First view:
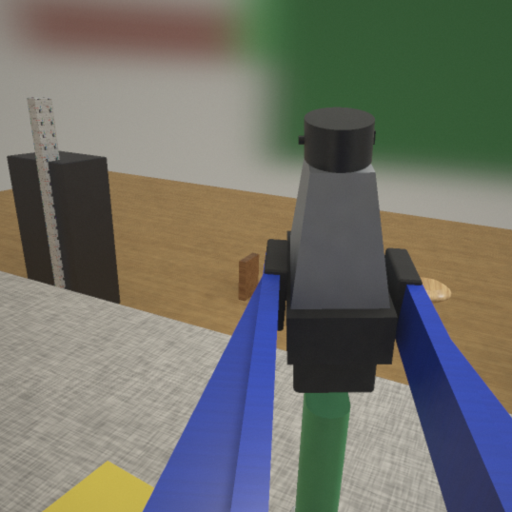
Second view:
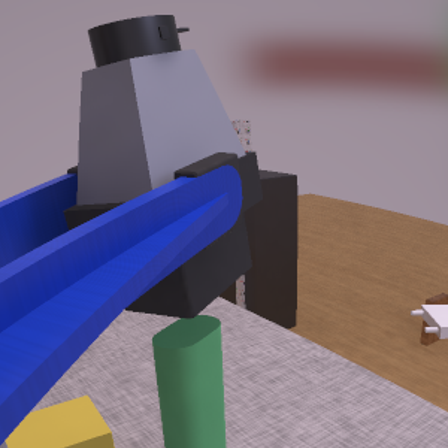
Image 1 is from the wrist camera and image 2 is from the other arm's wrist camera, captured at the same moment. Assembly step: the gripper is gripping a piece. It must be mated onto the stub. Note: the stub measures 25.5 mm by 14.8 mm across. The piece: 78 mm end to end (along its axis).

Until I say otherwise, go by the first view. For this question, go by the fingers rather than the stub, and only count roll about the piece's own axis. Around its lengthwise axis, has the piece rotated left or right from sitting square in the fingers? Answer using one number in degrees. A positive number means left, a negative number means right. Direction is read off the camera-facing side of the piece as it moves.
0
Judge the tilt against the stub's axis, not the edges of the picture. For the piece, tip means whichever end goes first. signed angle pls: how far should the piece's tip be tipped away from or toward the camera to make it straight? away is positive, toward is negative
-8°
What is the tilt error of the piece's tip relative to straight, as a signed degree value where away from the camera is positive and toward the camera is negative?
+8°
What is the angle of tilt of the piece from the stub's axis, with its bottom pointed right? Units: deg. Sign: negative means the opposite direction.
3
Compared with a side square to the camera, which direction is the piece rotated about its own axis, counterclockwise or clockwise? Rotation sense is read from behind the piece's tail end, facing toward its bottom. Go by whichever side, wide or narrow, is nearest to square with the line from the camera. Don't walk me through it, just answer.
Counterclockwise
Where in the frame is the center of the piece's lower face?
(329, 355)
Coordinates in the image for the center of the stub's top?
(326, 393)
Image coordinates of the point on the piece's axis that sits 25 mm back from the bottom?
(332, 292)
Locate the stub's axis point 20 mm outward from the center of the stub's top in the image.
(331, 342)
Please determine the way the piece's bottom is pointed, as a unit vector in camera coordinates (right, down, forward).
[0.02, 0.87, 0.50]
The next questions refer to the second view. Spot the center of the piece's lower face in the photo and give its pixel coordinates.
(190, 286)
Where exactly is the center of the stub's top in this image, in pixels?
(187, 330)
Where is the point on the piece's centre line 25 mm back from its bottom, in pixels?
(173, 207)
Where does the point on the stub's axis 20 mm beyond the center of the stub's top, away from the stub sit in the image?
(182, 267)
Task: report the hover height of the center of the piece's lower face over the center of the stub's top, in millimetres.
13
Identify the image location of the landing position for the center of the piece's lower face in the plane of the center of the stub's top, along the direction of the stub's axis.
(193, 326)
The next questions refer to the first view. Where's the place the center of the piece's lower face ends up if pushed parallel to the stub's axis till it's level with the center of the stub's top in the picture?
(326, 388)
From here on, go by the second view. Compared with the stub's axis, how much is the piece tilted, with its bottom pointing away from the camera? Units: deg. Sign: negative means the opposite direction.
4
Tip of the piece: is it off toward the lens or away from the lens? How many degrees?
Away from the lens, 4°
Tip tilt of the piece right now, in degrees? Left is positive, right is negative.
-7°
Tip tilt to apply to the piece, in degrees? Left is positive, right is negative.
+7°
